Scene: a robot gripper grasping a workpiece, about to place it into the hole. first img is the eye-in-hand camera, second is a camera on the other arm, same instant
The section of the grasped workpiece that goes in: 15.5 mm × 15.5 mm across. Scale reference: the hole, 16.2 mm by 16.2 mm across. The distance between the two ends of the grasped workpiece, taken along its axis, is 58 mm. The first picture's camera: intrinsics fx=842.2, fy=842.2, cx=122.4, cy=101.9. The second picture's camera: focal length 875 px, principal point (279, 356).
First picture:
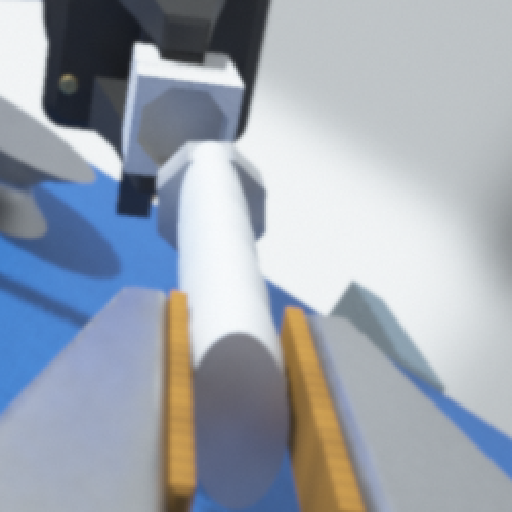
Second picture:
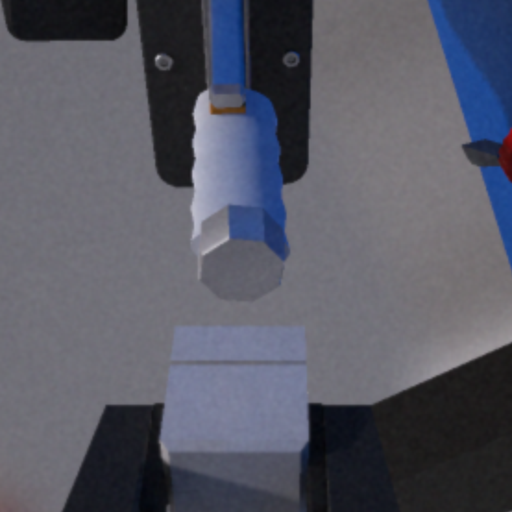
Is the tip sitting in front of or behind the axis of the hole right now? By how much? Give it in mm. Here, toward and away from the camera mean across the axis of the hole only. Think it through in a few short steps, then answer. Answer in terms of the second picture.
The second picture: tip at (241, 271), hole at (241, 373)
The first picture: tip at (208, 189), hole at (182, 130)
Let g be the gap along the axis, d the offset away from the second picture's camera, and s the offset to the right in the second picture
s ≈ -0.9 mm
In the second picture it looks 18.8 mm out along the axis: 0.69 g - 0.73 d = 18.8
In the first picture it looks 1.8 mm across the axis (right is positive): 0.96 d - 0.29 s = 1.8
Solving: g = 28.9 mm, d = 1.6 mm
Answer: 1.6 mm behind
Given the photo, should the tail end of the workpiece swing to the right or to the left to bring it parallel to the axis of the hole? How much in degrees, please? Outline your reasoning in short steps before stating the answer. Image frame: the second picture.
Tip at (241, 271)
50 mm back along its center line: (235, 124)
If it were straight, that would be at (248, 138)
The difference has a component of 13.3 px to the left
At about 4.46 px/mm, that's 13.3 / 4.46 = 3.0 mm
Its tail end leans asin(3.0 / 50) = 3° that way, so its tip points to the right
Answer: 3° right
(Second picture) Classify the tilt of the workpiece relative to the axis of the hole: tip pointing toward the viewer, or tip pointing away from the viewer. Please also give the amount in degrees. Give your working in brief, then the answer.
Tip at (241, 271)
50 mm back along its center line: (235, 124)
If it were straight, that would be at (248, 138)
The difference has a component of 14.1 px toward the viewer
At about 4.06 px/mm, that's 14.1 / 4.06 = 3.5 mm
Its tail end leans asin(3.5 / 50) = 4° that way, so its tip points away from the viewer
Answer: 4° away
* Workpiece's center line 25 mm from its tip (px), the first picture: (217, 258)
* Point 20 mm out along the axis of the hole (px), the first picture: (192, 171)
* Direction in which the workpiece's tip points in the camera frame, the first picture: [0.06, -0.24, 0.97]
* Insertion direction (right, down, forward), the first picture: [-0.01, -0.31, 0.95]
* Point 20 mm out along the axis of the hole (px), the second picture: (245, 295)
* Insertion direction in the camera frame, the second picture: [0.00, 0.67, -0.74]
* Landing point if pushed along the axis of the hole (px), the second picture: (235, 380)
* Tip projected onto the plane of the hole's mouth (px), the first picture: (192, 126)
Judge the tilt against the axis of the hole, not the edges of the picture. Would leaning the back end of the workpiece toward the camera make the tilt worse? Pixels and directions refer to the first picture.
Yes
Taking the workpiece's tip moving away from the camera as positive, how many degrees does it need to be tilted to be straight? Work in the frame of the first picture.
-4°
